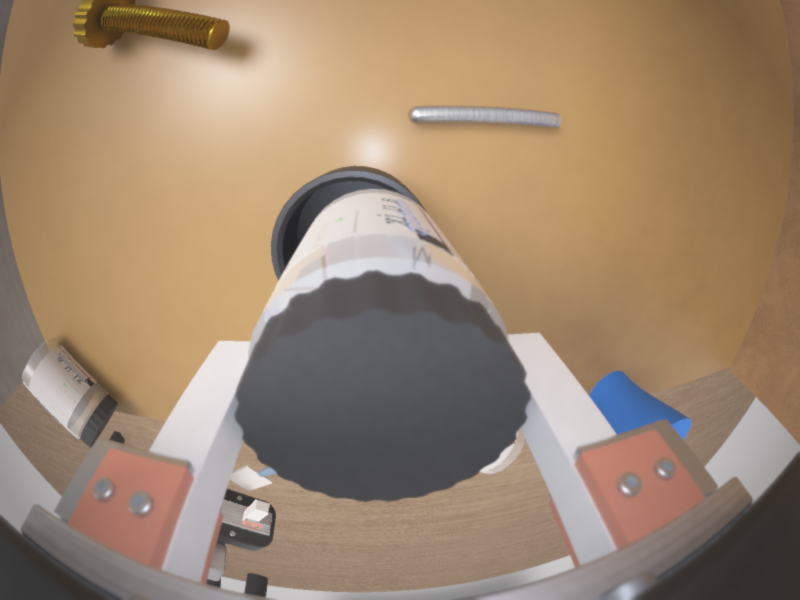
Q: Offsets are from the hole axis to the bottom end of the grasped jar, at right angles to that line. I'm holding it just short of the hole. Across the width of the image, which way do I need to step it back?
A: To the left.
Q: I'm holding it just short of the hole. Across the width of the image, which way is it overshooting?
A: To the right.
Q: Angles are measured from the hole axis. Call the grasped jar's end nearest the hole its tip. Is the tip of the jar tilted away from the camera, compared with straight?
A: No
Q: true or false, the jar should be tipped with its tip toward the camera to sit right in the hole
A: false
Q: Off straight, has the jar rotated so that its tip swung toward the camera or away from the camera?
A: Toward the camera
